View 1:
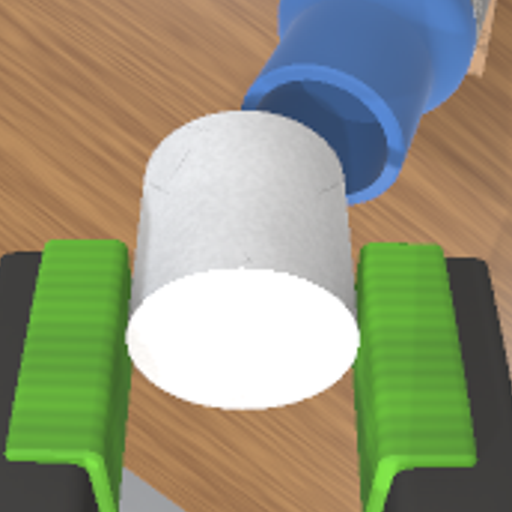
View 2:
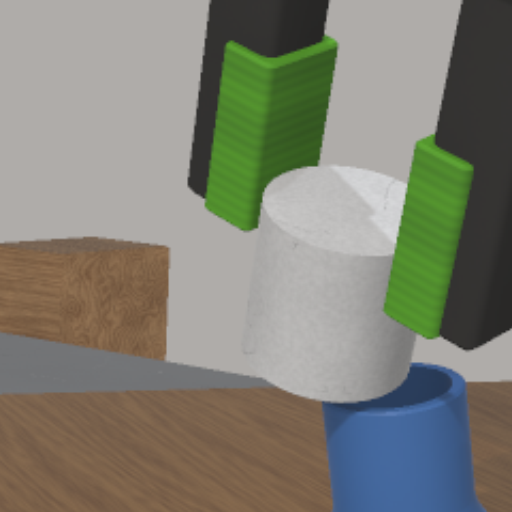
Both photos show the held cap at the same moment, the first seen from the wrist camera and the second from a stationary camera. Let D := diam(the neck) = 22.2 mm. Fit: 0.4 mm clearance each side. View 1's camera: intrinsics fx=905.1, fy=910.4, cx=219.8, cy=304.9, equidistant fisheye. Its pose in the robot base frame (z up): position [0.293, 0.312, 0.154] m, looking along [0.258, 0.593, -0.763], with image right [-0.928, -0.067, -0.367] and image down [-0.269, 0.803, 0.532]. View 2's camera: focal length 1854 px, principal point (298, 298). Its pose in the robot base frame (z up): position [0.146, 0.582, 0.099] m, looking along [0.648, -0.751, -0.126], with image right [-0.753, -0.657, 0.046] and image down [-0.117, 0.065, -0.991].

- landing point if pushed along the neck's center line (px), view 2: (329, 390)
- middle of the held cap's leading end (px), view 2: (325, 353)
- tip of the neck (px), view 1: (319, 140)
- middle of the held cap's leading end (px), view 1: (244, 187)
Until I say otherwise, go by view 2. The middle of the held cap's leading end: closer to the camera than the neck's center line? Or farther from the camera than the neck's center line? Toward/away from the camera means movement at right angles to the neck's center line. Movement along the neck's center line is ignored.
farther
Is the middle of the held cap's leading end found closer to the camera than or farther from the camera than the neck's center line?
farther
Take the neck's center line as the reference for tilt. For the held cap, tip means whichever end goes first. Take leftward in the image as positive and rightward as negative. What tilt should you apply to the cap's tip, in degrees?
-14°
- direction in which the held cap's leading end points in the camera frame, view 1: [0.03, -0.78, 0.63]
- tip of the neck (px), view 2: (393, 386)
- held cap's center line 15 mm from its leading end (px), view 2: (340, 270)
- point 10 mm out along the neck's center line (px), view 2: (386, 324)
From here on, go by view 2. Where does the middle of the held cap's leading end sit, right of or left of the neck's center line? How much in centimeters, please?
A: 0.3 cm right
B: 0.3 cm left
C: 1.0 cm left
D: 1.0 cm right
C
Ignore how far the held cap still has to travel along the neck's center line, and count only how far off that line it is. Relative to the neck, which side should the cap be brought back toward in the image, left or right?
Right
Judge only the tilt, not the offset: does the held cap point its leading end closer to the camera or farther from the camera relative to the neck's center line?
farther
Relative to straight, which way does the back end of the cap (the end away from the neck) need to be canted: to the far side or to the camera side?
Far side
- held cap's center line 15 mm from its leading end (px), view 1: (243, 275)
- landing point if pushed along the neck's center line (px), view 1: (260, 159)
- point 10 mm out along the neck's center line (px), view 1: (294, 188)
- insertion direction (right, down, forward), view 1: [0.37, -0.70, 0.61]
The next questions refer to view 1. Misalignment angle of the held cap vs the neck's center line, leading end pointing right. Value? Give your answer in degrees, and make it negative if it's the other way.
-20
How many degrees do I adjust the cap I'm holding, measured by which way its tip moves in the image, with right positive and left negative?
20°
